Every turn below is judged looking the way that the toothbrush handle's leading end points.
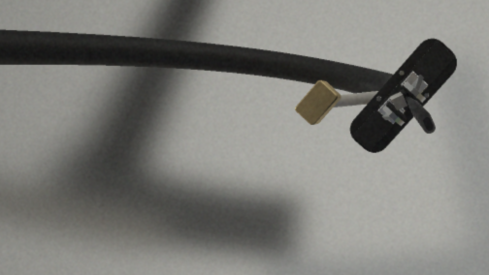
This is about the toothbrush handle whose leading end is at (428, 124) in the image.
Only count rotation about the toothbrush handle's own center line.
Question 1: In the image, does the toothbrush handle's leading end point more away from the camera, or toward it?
Toward

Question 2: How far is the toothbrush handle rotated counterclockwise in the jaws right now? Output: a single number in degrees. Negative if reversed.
24
